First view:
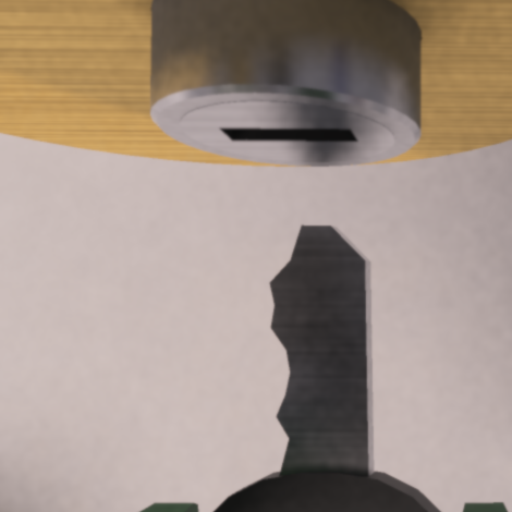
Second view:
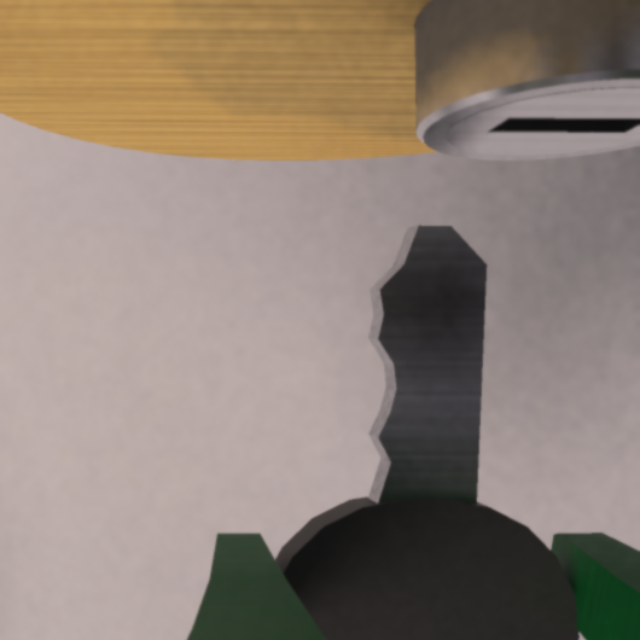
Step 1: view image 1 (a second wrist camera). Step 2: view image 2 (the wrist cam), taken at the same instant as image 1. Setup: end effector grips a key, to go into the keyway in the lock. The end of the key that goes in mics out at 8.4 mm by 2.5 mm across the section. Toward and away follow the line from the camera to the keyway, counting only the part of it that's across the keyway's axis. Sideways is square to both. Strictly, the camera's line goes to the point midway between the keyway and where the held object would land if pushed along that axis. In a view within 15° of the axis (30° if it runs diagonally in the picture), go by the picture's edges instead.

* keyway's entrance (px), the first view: (290, 134)
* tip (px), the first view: (319, 226)
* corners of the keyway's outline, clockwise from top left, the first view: (218, 127), (350, 128), (358, 140), (232, 140)
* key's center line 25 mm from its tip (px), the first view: (325, 507)
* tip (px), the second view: (428, 226)
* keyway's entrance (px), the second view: (568, 124)
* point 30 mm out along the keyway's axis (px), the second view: (576, 604)
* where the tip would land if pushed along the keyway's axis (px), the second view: (428, 191)
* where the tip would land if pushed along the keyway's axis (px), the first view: (319, 194)
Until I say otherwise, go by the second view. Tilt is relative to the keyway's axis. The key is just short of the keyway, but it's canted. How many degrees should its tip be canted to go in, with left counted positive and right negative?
+3°
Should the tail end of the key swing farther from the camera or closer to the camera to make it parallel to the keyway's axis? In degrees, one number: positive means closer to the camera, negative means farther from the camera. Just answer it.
7
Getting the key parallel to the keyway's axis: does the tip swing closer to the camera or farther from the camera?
farther
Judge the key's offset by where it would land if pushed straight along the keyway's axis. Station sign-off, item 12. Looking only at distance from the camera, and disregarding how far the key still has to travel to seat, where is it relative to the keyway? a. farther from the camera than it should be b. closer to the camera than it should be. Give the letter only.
a
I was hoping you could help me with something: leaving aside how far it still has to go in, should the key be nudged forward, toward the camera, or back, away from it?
forward
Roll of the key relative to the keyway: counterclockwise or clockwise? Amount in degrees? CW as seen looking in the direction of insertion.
counterclockwise, 1 degree
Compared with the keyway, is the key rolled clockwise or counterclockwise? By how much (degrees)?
counterclockwise, 1 degree
